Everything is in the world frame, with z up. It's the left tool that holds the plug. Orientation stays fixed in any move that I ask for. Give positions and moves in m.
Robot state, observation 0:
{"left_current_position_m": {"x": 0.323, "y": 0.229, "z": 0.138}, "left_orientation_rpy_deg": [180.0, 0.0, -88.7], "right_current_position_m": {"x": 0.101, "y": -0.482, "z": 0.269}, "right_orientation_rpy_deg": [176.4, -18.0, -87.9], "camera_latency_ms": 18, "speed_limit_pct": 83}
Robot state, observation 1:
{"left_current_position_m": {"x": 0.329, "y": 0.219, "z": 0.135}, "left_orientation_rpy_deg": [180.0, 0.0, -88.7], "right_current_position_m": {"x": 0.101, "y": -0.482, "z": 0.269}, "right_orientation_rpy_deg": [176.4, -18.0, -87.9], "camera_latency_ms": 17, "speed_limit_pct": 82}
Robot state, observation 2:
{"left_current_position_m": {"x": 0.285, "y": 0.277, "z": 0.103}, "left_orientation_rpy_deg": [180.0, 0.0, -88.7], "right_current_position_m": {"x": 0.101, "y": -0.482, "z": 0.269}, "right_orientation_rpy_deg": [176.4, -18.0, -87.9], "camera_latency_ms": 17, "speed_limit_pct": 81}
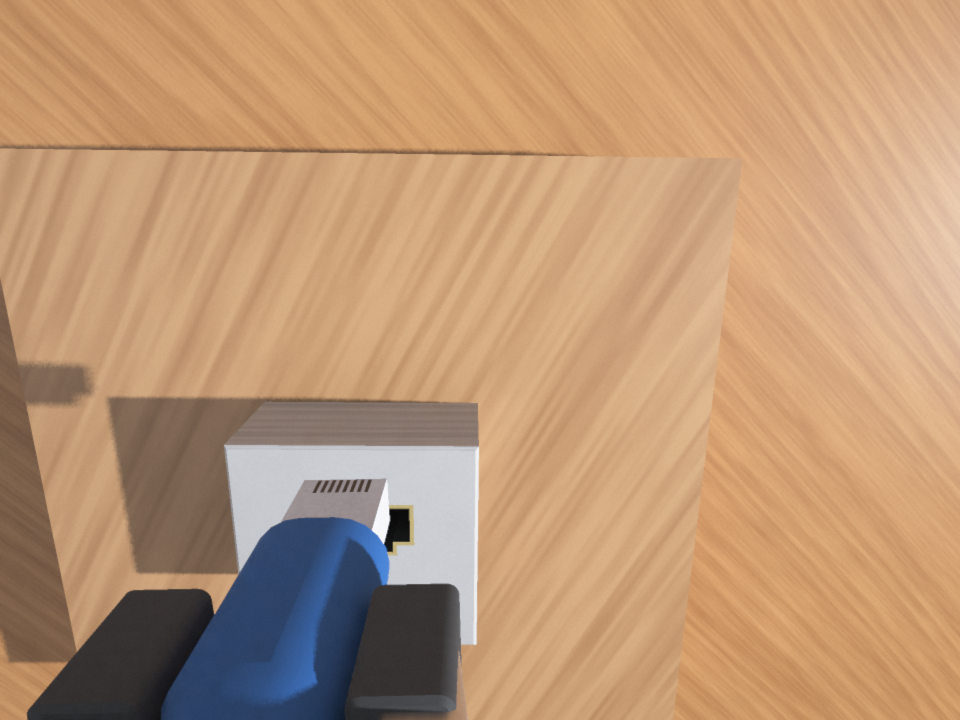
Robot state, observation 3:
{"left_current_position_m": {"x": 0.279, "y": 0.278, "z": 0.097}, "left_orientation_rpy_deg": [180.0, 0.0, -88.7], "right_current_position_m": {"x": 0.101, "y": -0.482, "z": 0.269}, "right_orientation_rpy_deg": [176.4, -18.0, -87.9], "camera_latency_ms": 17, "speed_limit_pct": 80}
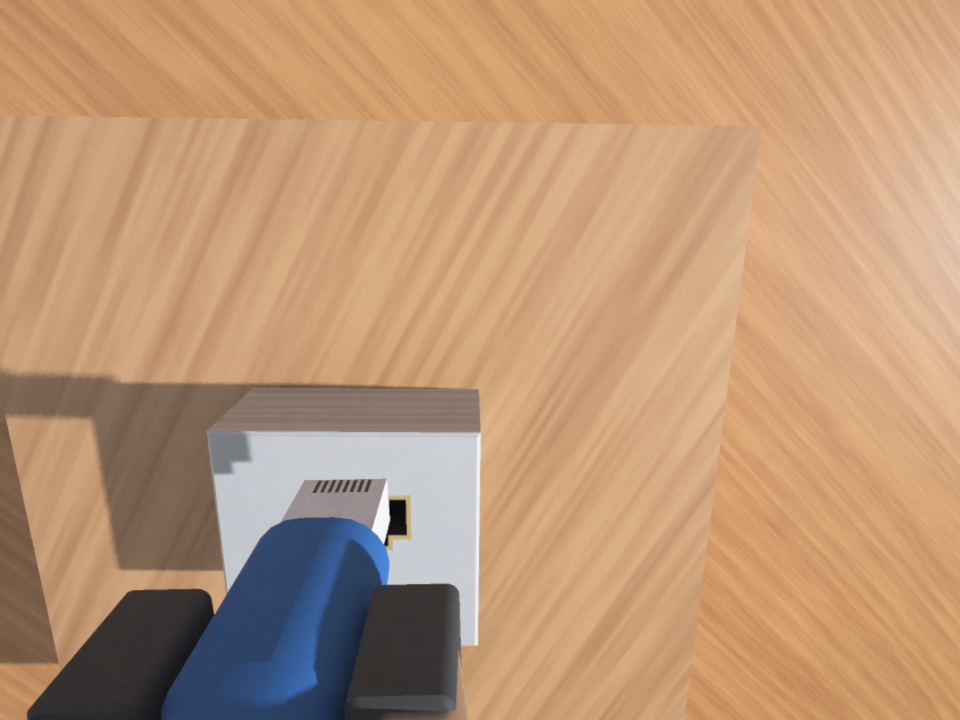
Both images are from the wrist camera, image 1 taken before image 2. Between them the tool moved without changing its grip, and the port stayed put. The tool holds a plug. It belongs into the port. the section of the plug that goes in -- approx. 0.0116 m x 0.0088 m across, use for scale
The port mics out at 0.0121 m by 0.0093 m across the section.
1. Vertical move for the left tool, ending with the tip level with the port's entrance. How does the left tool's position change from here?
{"x": 0.000, "y": 0.000, "z": -0.017}

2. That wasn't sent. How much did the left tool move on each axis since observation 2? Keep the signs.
{"x": -0.006, "y": 0.001, "z": -0.006}

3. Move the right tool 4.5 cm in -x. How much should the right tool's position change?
{"x": -0.045, "y": 0.000, "z": 0.000}
